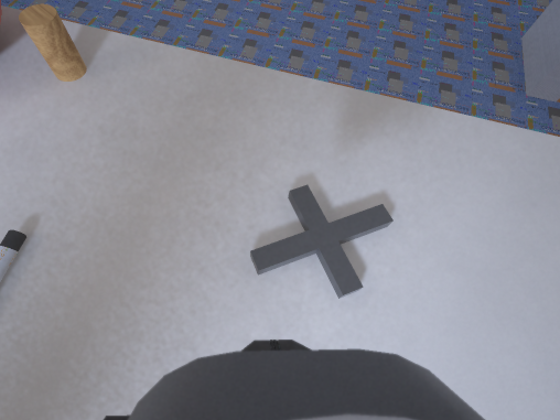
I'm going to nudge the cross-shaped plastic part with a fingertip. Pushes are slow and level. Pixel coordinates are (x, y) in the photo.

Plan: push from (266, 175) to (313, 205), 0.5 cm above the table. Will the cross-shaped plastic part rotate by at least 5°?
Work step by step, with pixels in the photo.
In the photo, it goes mostly right.
The center of mass is at (322, 238).
The push's line passes above the center of mass.
Pushing right, above the center of mass, turns it clockwise.
Answer: Yes.
